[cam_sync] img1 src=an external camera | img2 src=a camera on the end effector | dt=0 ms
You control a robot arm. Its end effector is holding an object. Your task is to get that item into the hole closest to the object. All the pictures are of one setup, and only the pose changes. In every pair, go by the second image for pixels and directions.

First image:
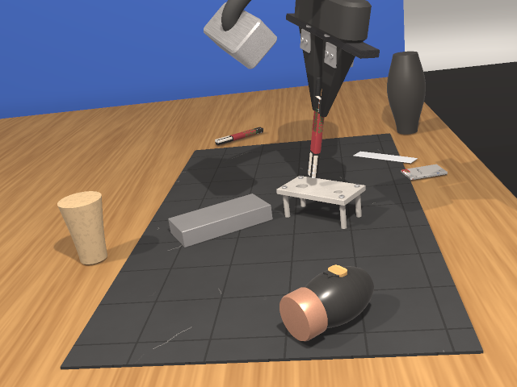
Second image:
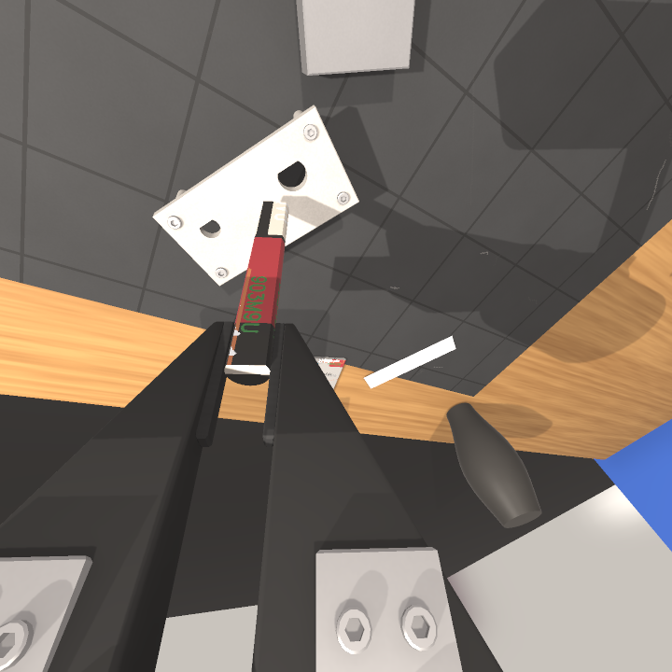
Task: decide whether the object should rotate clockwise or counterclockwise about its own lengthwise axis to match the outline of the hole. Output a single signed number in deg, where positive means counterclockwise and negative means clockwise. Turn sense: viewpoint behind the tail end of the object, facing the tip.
+31
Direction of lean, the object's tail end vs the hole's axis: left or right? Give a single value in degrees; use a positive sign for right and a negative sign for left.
-11
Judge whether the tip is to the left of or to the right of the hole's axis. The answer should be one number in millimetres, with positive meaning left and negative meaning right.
+9.8

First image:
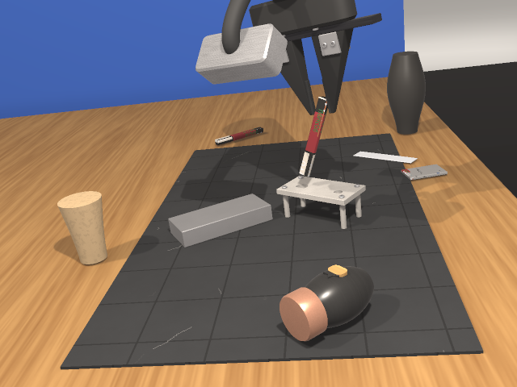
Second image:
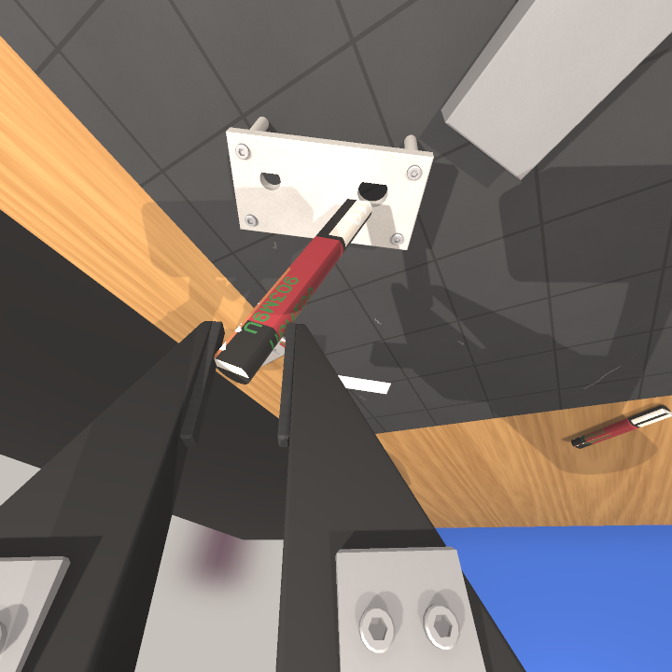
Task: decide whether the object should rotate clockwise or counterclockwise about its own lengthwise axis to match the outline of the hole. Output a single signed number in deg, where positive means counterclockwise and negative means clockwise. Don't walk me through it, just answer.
-10
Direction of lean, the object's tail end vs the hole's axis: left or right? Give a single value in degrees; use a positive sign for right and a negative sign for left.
-19
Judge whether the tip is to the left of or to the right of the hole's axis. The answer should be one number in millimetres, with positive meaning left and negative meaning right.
+4.6

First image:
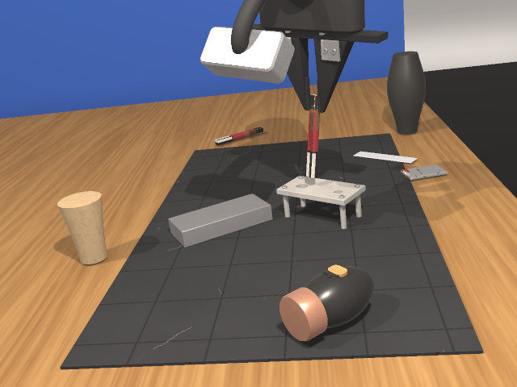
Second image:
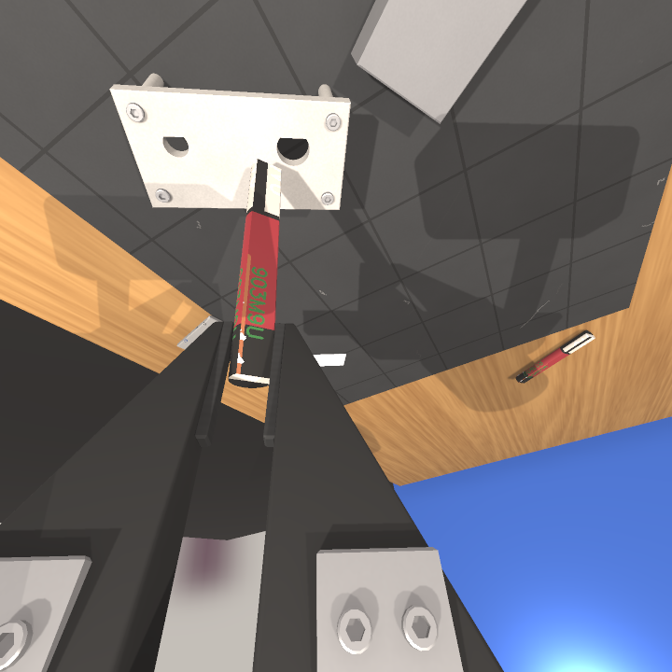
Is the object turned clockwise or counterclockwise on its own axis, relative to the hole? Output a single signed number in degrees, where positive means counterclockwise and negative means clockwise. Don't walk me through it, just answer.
-24
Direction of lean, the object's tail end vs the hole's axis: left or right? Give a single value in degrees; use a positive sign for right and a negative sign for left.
-3
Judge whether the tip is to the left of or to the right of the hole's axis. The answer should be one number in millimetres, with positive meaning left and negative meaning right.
+9.3

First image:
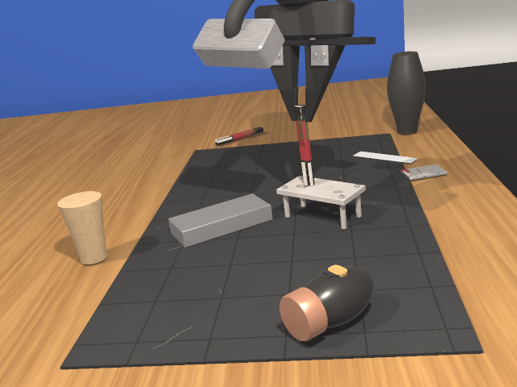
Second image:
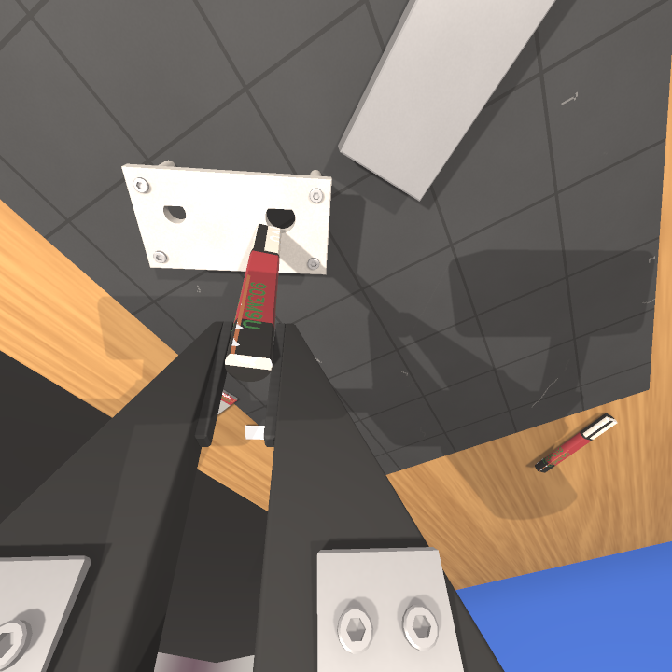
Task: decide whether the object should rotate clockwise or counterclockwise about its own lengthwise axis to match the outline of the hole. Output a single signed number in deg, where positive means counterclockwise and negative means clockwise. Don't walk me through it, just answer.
+11
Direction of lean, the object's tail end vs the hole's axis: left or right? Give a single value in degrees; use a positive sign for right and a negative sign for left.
+3
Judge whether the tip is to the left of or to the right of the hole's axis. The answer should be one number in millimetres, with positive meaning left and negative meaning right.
+3.0

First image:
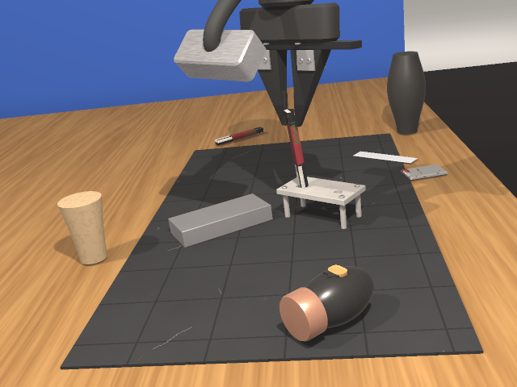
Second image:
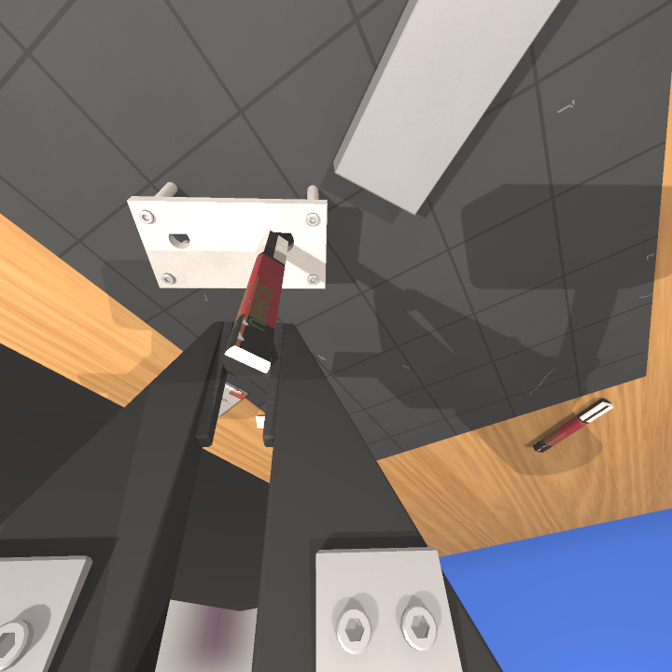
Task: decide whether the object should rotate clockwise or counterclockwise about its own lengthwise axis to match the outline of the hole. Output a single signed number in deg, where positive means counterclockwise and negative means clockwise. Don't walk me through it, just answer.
+34
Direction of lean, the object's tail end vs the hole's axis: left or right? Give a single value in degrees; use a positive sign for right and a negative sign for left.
-1
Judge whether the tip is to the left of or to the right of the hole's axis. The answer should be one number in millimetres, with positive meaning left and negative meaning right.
+1.4

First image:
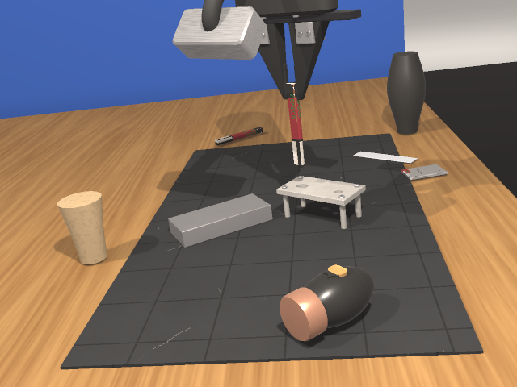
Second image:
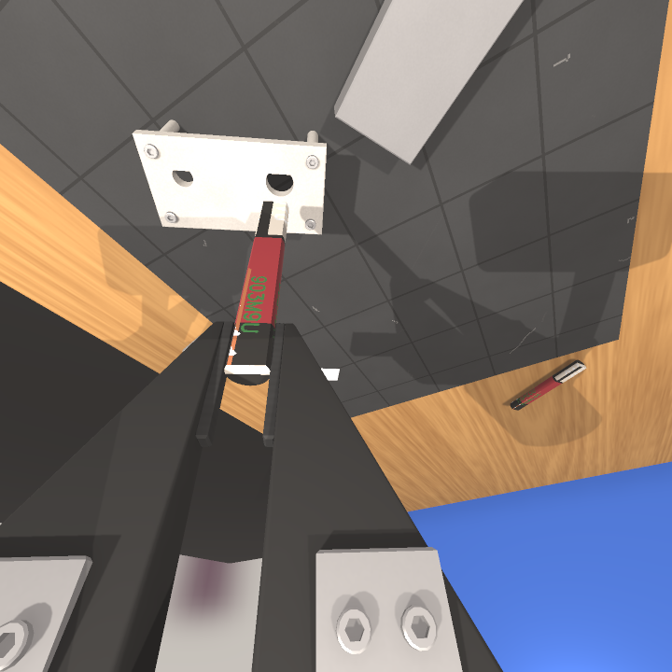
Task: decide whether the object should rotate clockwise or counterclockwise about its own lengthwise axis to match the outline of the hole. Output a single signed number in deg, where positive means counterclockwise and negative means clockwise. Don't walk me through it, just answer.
0
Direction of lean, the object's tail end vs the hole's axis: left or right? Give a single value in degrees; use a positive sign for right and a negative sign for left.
0
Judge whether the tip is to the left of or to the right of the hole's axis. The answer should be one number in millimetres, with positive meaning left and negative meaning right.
0.0
